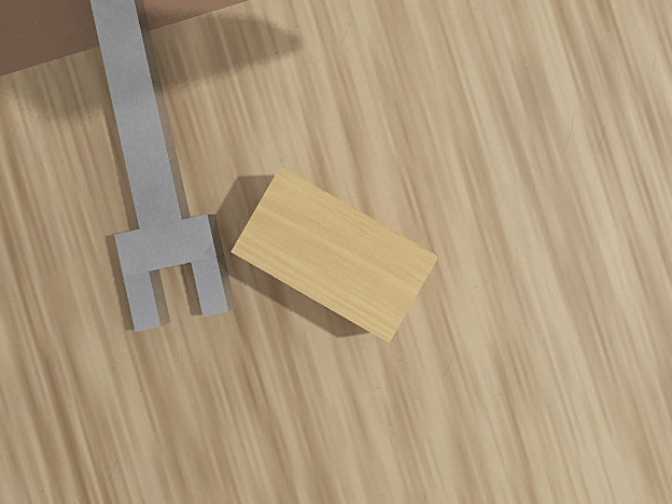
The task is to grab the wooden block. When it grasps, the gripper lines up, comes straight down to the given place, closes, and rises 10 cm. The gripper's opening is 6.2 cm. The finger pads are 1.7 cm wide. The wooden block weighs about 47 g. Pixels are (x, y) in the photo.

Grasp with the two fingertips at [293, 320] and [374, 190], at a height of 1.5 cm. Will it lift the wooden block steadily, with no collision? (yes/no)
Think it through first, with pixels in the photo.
Way in: clear.
The fingers overlap it by 1.6 cm from their tips.
Width at the pads: 3.6 cm
Once gripped, the pads press on it head-on.
Weight: about 47 g
Center of mass: [339, 253], 0.1 cm horizontally from the middle of where it's gripped
The pads can hold that.
Answer: yes
